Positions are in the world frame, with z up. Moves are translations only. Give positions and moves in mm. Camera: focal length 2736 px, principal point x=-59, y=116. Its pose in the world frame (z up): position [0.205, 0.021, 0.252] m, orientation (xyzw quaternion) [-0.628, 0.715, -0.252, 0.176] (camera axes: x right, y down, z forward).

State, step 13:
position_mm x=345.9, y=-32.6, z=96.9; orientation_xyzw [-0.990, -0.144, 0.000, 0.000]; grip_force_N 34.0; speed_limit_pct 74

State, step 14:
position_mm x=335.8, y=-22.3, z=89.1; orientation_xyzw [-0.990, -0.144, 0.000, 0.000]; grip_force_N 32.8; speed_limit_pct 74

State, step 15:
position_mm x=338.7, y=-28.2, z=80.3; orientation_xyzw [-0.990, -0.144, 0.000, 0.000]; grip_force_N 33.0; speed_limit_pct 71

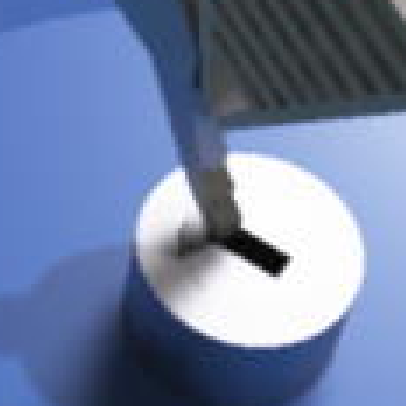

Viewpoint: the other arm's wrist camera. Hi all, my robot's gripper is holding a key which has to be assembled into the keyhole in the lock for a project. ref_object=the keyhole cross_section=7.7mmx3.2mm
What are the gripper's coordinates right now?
x=338.7, y=-28.2, z=80.3
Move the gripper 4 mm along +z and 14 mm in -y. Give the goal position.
x=338.7, y=-42.2, z=84.3
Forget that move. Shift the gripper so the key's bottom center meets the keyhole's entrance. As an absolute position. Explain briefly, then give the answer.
Now at x=338.7, y=-28.2, z=80.3
Move by x=-2.0, y=-2.0, z=-0.7
x: 338.7 - 2.0 = 336.7
y: -28.2 - 2.0 = -30.2
z: 80.3 - 0.7 = 79.6
Answer: x=336.7, y=-30.2, z=79.6
